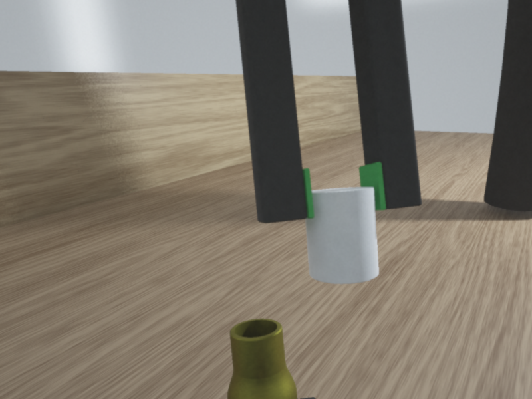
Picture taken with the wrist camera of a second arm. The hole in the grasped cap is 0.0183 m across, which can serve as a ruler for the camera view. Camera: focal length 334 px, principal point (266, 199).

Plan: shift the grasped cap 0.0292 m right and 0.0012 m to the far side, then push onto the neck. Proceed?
No. That move goes the wrong way. Tilt the grasped cap's back end 3° to the far side, pivoting on its leading end. Move the grasped cap 0.0292 m left and 0.0012 m to the far side. Then guide it straight on.

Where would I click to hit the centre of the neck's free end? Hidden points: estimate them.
(255, 328)

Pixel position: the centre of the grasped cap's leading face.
(343, 273)

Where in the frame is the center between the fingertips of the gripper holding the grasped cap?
(340, 213)

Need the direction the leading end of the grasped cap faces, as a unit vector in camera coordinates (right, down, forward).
[0.08, 0.99, 0.07]

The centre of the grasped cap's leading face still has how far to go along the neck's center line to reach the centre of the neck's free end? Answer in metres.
0.0159 m

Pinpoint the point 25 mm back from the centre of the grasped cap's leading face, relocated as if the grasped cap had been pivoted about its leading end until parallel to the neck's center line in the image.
(336, 193)

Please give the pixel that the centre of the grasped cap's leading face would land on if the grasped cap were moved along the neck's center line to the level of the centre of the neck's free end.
(347, 323)
